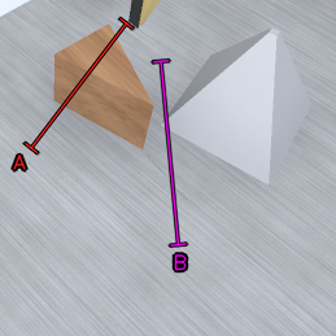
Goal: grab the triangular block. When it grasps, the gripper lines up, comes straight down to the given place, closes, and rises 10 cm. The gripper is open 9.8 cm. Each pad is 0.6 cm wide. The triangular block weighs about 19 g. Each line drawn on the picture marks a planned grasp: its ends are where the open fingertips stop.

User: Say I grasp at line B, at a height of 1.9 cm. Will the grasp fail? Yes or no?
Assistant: Yes
